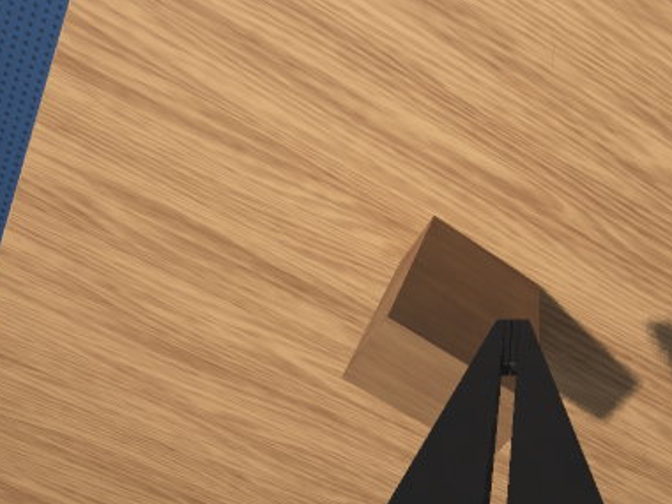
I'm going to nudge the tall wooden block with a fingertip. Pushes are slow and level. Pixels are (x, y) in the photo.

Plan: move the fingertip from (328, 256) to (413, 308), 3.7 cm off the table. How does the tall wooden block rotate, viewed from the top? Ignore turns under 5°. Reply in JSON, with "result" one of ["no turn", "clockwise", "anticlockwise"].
{"result": "anticlockwise"}
